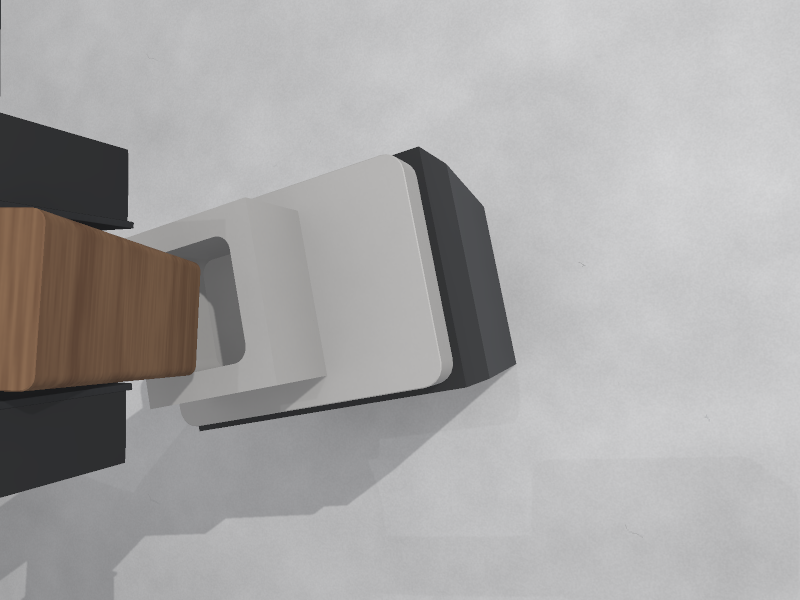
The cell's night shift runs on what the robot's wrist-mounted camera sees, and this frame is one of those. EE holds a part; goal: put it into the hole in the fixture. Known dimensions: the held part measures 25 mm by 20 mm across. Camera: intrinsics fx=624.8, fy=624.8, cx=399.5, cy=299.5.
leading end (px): [154, 317]
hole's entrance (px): [196, 307]
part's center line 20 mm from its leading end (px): [104, 312]
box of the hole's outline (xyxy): [148, 232, 248, 378]
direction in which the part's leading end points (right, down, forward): [0.08, 0.08, 0.99]
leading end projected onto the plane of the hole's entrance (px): [172, 317]
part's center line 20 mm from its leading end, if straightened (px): [75, 319]
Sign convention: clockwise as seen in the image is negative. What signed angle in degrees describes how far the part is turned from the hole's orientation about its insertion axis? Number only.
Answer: -12.1
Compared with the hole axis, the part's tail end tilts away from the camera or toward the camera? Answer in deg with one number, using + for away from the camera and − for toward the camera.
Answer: -19.0
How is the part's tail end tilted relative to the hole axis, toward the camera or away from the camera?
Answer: toward
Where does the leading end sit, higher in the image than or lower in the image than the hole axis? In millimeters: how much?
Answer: 2.3 mm lower
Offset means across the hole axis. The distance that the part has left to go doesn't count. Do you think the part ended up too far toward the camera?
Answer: No
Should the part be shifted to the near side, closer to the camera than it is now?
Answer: Yes
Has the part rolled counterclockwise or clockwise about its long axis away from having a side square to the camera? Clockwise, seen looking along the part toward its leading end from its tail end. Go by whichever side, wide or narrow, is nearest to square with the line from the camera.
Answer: counterclockwise
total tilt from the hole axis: 19.4°
